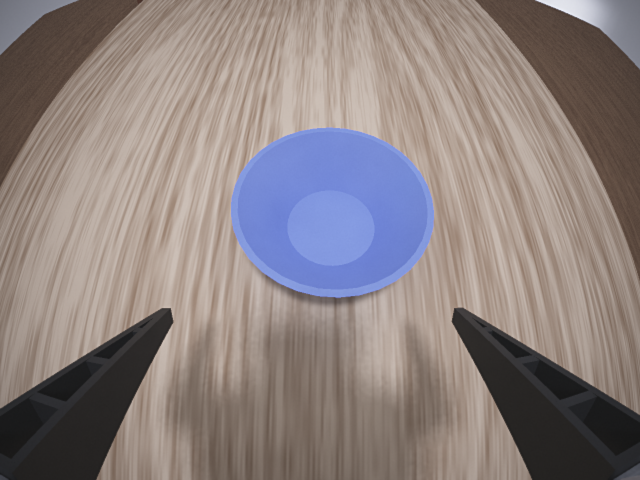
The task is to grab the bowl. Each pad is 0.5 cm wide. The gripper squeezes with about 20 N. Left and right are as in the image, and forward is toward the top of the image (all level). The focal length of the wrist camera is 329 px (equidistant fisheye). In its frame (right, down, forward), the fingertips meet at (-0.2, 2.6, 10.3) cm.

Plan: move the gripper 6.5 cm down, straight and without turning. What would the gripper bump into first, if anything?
The table

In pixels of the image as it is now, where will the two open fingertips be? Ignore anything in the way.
(220, 348) and (404, 347)

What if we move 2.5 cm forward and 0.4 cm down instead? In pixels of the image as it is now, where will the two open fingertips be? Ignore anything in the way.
(187, 255) and (439, 255)

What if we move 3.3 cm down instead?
(201, 335) and (423, 335)

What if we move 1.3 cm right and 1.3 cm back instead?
(204, 357) and (491, 349)

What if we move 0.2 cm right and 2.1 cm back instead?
(170, 377) and (465, 375)

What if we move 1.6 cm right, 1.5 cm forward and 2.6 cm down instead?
(236, 299) and (458, 296)

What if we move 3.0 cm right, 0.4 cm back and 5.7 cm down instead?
(275, 356) and (462, 348)

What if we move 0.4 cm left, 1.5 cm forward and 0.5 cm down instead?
(173, 280) and (431, 281)

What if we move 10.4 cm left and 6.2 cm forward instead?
(35, 185) and (184, 171)
